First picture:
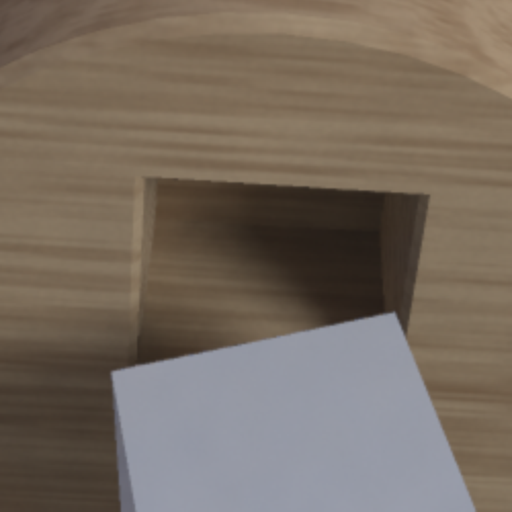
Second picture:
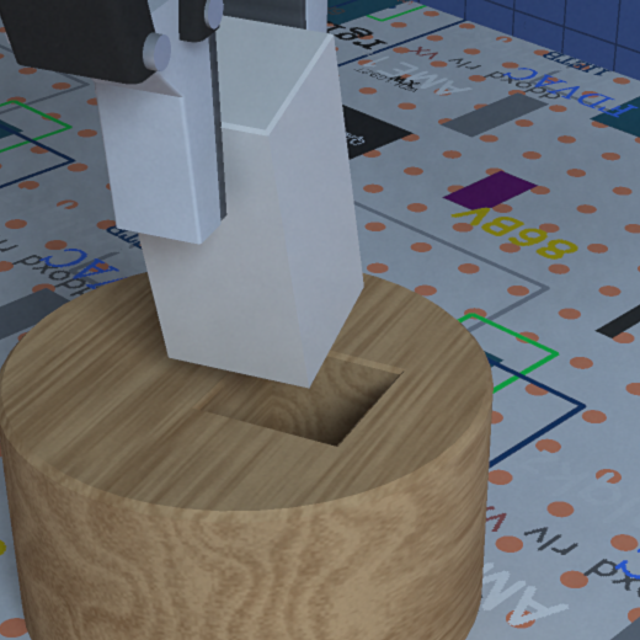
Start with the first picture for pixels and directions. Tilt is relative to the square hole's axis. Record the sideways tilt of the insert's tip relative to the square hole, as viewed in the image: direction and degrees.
Left, 15°
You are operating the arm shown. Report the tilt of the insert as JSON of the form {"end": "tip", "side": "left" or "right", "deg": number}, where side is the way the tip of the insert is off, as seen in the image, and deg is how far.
{"end": "tip", "side": "left", "deg": 15}
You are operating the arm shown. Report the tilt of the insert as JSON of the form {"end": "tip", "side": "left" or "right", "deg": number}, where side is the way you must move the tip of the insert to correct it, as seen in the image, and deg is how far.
{"end": "tip", "side": "right", "deg": 15}
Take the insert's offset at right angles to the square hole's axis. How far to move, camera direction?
6 mm toward the camera.
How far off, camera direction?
6 mm too far from the camera.
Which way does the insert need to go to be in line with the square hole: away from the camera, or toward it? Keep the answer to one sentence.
It needs to go toward the camera.
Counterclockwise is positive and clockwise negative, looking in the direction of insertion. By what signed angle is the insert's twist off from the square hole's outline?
+4°
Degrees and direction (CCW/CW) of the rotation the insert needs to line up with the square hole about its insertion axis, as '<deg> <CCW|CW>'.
4 CW
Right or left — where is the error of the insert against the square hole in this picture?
Left
